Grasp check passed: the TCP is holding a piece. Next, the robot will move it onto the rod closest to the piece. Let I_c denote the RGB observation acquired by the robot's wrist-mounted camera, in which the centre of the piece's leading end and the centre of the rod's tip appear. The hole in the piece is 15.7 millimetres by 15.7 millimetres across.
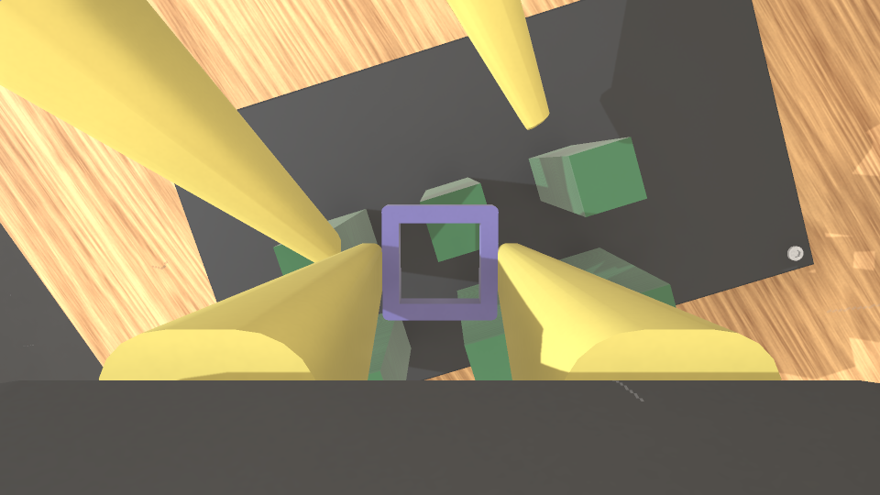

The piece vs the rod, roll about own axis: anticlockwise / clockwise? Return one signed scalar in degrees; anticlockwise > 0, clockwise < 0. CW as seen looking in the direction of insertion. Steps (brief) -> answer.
Across its leading end, its midline runs from (384, 259) to (495, 259)
Matched to the rod, that would run from (387, 275) to (493, 243)
So it's rolled about 17° clockwise
So: -17
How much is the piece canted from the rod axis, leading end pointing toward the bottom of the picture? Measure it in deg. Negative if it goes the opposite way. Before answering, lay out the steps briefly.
Leading end at (439, 259)
10 mm back along its center line: (439, 267)
If it were straight, that would be at (439, 267)
The difference has a component of 0.0 px toward the bottom of the picture
At about 5.34 px/mm, that's 0.0 / 5.34 = 0.0 mm
Its tail end leans asin(0.0 / 10) = 0° that way
So: 0
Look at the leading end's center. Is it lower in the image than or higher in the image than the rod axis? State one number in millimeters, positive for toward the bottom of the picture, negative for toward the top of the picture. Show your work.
Leading end at (439, 259), rod at (459, 222)
Gap along the axis ≈ 11.0 mm
Pushed straight on, it lands at (439, 252)
Its miss has a component of 29.3 px toward the bottom of the picture
Scale that way ≈ 4.58 px/mm
Offset = 29.3 / 4.58 = 6.4 mm
So: 6.4
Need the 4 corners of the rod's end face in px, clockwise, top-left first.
(419, 202), (480, 183), (498, 243), (438, 262)
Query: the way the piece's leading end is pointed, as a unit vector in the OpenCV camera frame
[0.00, -0.13, 0.99]
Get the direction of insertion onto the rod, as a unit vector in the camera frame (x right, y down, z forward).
[0.00, -0.13, 0.99]
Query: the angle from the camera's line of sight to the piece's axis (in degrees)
8°
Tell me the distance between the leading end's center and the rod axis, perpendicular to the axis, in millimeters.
7.6 mm
